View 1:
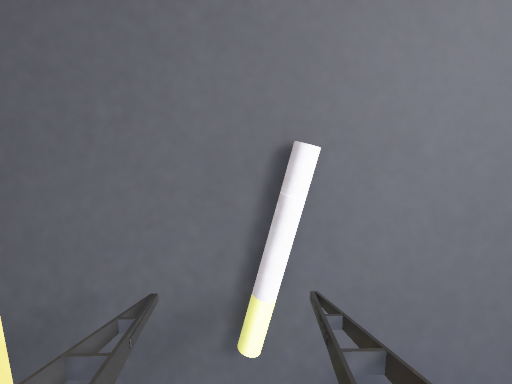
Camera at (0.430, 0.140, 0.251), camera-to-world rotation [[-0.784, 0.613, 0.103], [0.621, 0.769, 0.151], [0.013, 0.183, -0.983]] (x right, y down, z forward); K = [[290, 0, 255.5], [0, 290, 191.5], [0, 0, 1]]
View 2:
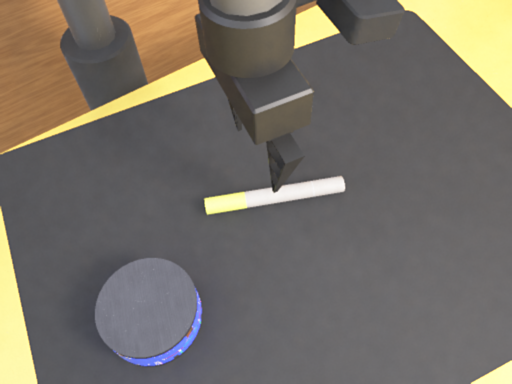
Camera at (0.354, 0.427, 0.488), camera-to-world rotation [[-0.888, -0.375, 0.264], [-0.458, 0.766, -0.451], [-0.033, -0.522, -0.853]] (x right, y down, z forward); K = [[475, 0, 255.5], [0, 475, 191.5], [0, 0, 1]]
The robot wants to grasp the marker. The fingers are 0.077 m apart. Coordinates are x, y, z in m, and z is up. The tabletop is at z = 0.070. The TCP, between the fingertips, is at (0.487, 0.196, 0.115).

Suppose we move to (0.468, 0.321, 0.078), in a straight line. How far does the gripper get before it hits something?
All the way
